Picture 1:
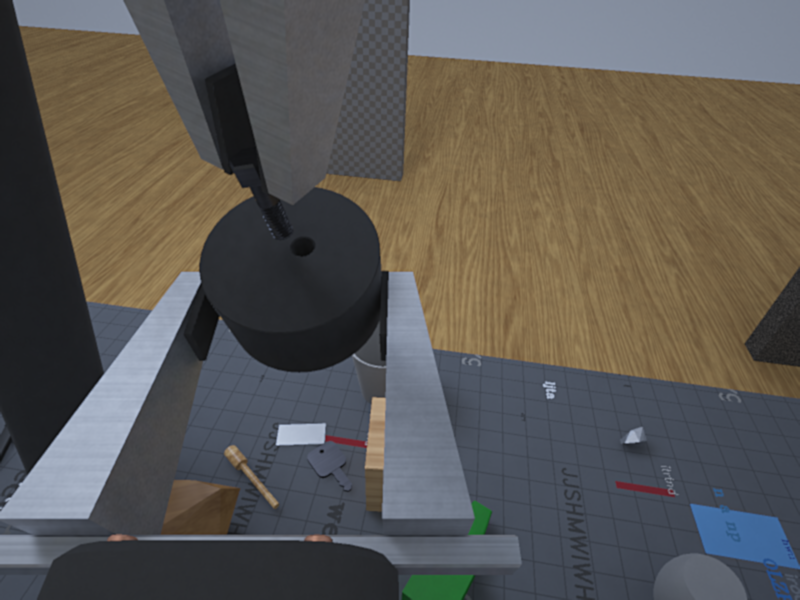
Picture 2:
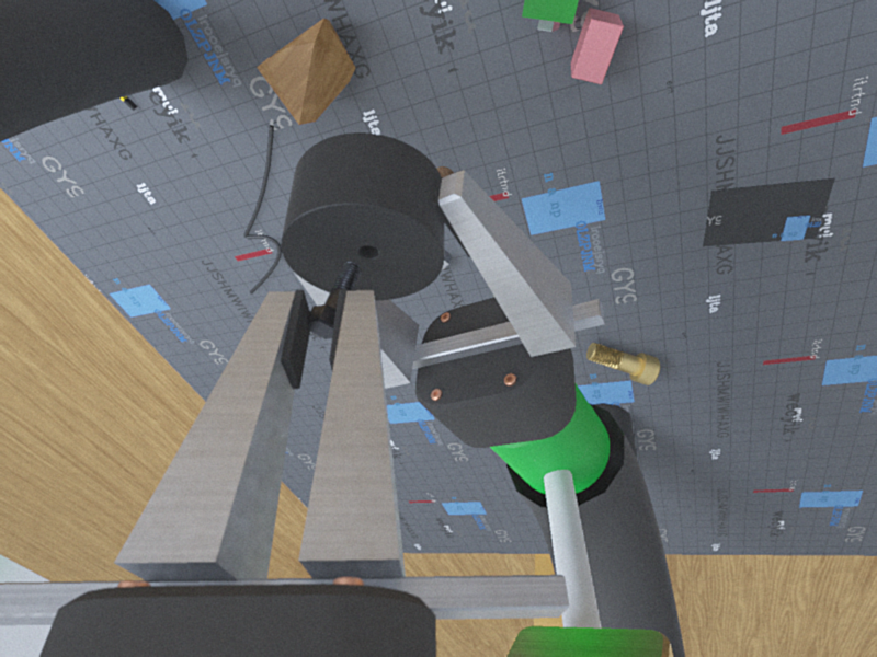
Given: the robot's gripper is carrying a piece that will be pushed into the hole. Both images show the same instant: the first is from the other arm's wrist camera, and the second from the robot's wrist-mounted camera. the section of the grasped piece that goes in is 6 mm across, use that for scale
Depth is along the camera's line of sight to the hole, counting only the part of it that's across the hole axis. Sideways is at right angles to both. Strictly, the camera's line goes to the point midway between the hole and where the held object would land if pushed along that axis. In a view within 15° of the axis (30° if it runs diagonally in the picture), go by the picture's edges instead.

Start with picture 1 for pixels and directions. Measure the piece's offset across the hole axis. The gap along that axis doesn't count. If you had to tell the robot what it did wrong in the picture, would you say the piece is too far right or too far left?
I'd say it's too far left.

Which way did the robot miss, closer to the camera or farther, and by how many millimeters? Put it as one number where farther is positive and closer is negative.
+2.6 mm

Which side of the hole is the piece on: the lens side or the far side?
the far side

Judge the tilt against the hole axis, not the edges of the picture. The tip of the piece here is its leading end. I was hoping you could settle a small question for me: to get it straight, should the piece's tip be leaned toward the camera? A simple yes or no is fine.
No

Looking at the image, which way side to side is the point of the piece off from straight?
Right
